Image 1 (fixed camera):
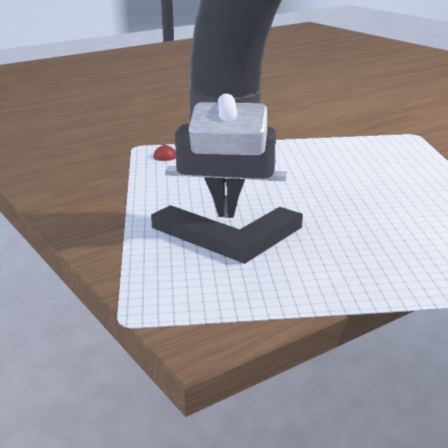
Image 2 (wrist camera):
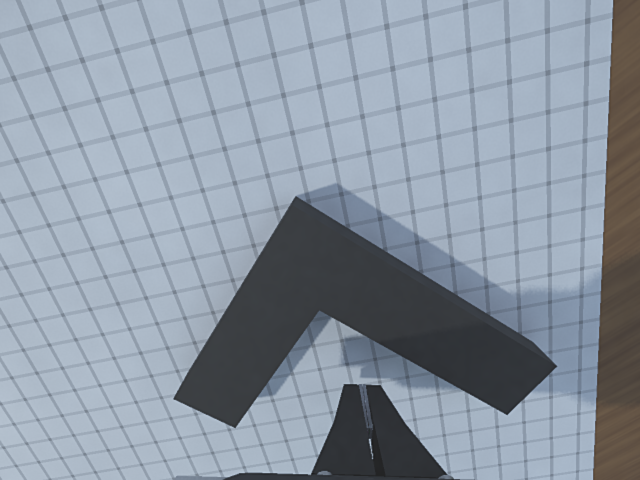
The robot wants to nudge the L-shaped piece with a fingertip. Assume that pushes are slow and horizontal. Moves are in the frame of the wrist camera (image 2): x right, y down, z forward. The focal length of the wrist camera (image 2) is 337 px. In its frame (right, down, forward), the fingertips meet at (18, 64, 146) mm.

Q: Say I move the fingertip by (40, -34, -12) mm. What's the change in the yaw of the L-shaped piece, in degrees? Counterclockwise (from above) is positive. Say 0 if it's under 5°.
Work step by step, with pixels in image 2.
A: The push goes from (361, 388) to (464, 315).
In image 2, it goes mostly right.
The center of mass is at (347, 323).
The push's line passes below the center of mass.
Pushing right, below the center of mass, turns it counterclockwise.
Answer: 23
